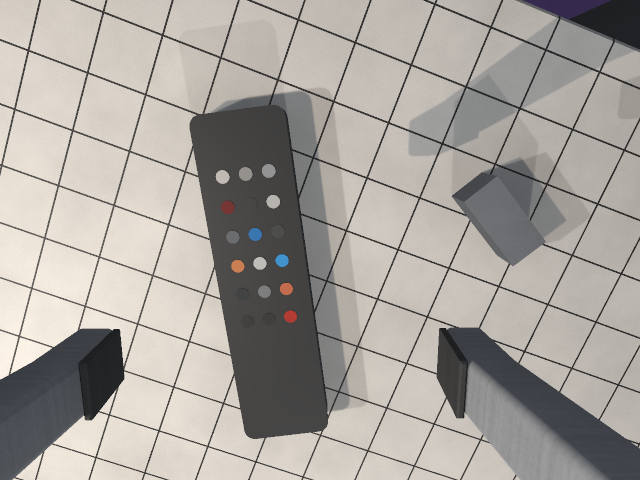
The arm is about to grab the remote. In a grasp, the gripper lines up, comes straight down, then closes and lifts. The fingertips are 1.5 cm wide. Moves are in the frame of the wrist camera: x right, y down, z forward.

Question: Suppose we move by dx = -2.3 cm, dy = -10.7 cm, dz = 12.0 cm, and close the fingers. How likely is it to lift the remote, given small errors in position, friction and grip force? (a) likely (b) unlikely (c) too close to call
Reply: b

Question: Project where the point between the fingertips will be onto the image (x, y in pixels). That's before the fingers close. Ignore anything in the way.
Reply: (254, 92)

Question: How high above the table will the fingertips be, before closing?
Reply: 1.1 cm

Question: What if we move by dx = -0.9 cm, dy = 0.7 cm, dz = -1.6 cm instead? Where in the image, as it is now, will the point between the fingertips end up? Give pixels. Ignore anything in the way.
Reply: (238, 396)

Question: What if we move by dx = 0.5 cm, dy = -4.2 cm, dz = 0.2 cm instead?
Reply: (300, 198)

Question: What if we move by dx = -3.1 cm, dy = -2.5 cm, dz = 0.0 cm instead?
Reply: (165, 259)
